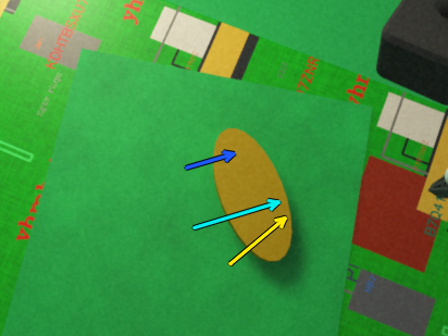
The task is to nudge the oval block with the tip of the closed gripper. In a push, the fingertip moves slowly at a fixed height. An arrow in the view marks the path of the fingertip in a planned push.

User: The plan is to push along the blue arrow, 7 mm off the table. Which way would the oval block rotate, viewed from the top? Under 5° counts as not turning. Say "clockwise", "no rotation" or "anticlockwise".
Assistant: clockwise
